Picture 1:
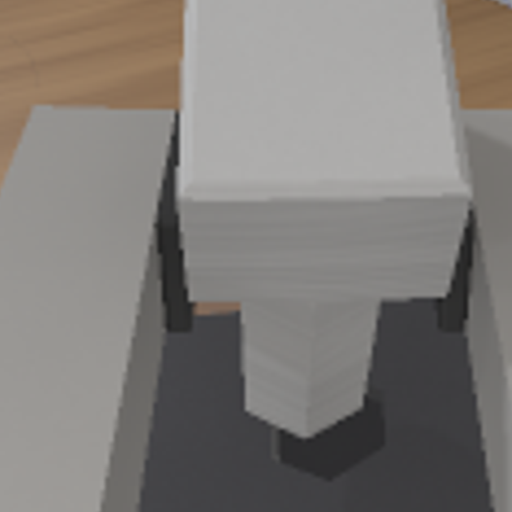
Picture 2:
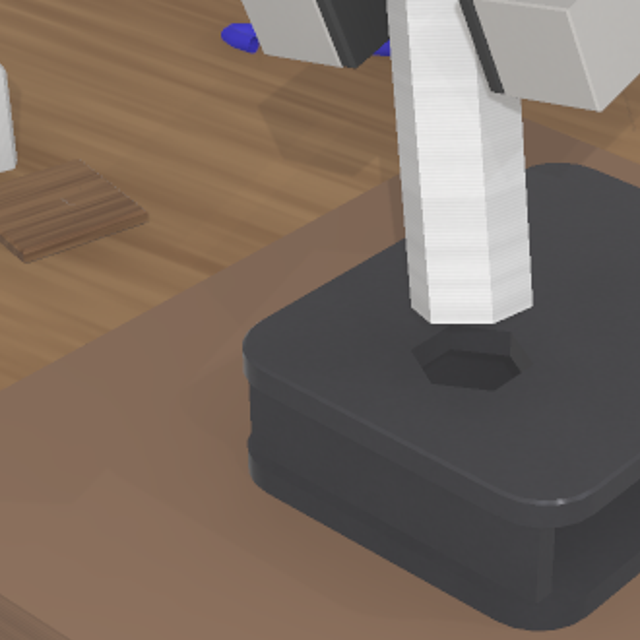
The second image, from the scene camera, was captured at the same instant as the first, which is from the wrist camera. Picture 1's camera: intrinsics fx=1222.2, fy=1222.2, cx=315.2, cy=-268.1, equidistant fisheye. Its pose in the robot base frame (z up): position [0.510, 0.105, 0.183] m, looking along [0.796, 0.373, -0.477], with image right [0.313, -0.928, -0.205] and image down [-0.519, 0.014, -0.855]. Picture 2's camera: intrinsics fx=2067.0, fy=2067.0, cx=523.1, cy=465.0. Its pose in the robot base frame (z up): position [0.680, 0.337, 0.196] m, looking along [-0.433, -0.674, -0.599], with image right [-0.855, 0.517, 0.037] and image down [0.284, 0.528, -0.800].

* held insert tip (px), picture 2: (471, 306)
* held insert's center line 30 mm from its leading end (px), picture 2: (454, 60)
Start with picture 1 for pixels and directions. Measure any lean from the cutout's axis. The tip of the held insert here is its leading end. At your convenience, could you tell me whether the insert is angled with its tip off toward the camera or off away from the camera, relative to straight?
Away
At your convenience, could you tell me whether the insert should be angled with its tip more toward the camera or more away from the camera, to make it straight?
Toward
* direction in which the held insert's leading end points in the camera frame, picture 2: [0.06, 0.92, 0.38]
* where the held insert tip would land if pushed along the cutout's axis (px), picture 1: (318, 414)
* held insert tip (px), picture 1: (302, 379)
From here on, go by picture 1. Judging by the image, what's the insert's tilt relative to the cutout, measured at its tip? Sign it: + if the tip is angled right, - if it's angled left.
-10.0°
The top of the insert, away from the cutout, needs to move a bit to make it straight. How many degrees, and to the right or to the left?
10.0° to the left
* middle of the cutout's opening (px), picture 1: (327, 425)
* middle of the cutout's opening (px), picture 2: (472, 357)
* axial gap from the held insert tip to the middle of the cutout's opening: 0.0087 m
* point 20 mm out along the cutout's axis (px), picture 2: (475, 217)
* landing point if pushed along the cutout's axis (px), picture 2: (470, 365)
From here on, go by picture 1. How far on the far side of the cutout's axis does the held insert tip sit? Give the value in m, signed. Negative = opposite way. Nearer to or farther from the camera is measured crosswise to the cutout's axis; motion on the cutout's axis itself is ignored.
0.0019
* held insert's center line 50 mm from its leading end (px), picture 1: (316, 143)
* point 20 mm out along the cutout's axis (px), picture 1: (290, 340)
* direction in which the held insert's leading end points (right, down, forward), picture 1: [-0.03, 0.80, 0.60]
